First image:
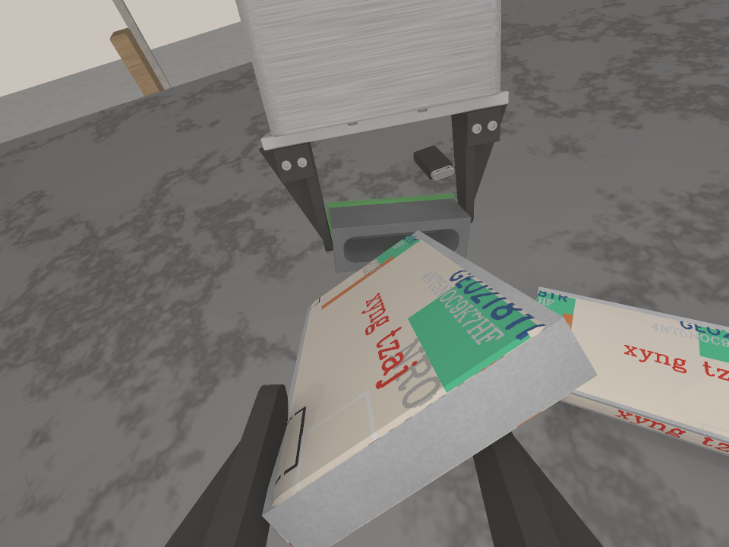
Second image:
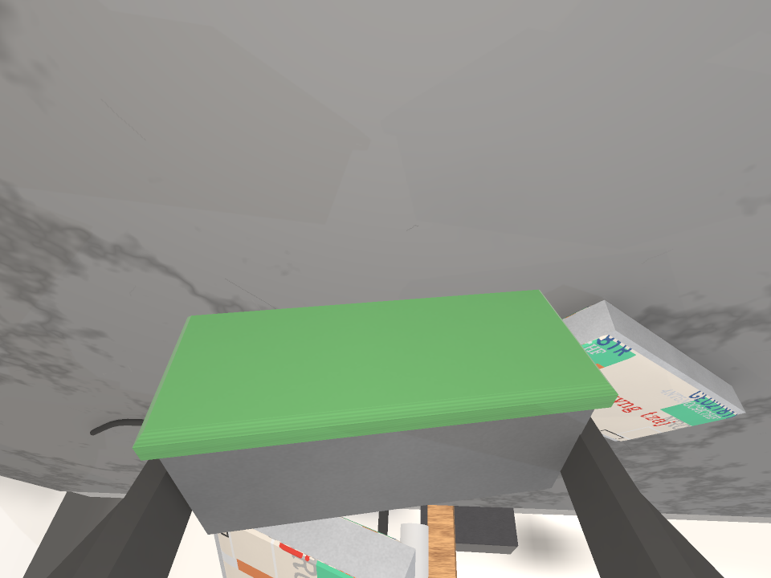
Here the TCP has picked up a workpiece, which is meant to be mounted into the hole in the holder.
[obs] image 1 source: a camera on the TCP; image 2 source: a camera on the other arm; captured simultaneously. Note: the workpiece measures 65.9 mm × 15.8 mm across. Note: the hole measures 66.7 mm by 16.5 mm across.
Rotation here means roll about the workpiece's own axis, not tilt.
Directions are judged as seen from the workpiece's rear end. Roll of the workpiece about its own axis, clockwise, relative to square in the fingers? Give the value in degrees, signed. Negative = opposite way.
-33
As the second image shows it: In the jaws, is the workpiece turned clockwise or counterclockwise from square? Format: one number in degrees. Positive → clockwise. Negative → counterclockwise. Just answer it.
33
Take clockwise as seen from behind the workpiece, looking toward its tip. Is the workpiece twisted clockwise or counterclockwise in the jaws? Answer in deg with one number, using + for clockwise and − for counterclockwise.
-33
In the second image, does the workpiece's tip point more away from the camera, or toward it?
Toward
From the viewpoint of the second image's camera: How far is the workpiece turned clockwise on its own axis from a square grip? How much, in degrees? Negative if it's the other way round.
33
